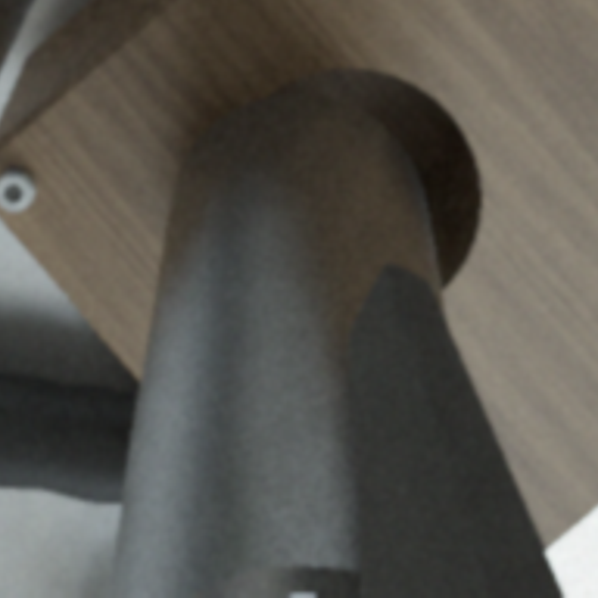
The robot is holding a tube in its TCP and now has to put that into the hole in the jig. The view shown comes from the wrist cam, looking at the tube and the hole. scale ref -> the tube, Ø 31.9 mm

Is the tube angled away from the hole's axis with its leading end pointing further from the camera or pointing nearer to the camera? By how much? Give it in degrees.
0 deg
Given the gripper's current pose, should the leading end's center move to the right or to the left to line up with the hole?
right
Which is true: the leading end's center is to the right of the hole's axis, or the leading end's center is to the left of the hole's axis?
left
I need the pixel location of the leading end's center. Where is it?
[297, 221]
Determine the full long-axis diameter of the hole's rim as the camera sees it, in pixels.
264 px
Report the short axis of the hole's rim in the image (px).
258 px
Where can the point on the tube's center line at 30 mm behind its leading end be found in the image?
[301, 511]
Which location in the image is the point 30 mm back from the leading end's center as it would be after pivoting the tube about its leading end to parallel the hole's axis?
[300, 511]
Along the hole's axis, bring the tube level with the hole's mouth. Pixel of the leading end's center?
[297, 204]
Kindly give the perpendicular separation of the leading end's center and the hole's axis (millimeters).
6.7 mm
